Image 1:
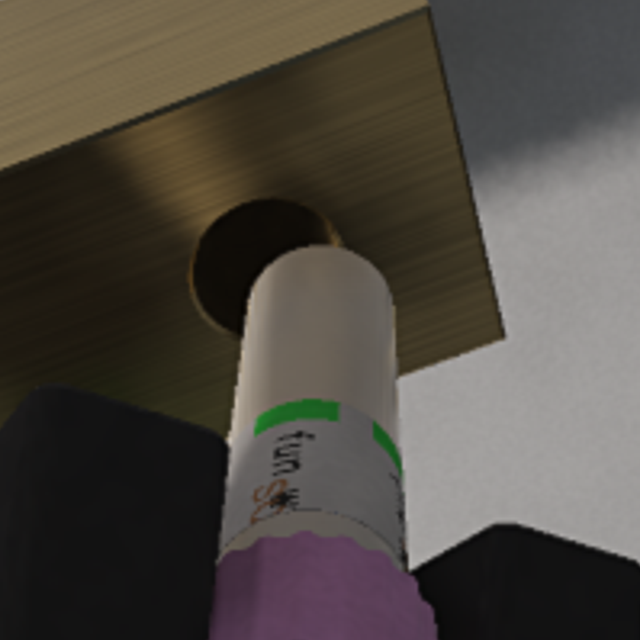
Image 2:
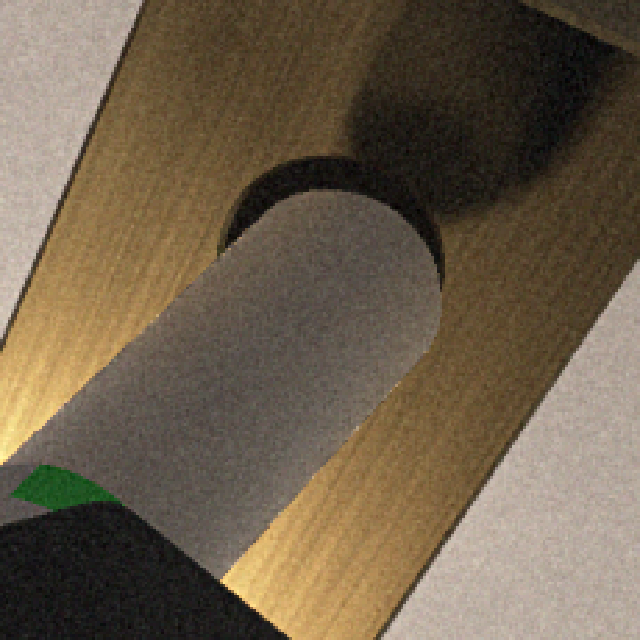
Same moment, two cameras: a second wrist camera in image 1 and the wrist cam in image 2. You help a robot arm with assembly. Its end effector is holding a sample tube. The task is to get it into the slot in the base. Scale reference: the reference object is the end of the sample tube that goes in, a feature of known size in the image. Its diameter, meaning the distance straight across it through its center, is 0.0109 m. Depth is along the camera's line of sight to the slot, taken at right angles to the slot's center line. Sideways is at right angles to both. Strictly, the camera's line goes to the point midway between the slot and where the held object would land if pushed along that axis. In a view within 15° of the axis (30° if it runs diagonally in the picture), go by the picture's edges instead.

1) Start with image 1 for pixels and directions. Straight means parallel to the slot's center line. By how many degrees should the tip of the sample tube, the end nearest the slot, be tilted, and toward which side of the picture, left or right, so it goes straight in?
10° to the left
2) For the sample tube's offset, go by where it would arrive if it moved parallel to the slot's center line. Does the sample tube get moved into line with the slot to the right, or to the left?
left
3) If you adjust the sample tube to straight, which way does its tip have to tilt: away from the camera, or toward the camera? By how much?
Toward the camera, 9 degrees
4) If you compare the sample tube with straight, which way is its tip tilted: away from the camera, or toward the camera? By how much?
Away from the camera, 9 degrees
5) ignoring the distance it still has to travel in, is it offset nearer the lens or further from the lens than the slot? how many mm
further from the lens, 2 mm
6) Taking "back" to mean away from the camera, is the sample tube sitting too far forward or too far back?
too far back
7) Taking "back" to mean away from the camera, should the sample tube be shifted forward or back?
forward
